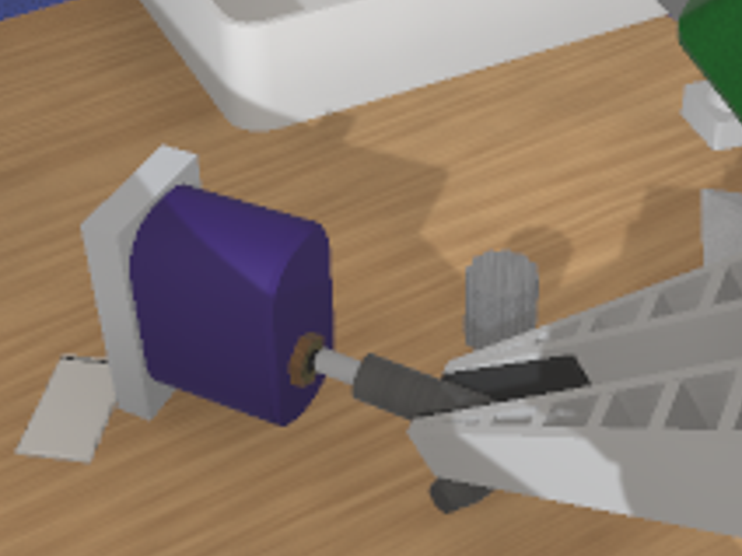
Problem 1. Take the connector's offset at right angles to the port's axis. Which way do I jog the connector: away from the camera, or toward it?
away
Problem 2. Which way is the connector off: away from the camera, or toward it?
toward
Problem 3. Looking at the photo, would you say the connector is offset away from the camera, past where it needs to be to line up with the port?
No
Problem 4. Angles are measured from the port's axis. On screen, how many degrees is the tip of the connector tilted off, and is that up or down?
2°, up
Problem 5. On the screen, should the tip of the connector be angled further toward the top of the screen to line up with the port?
No
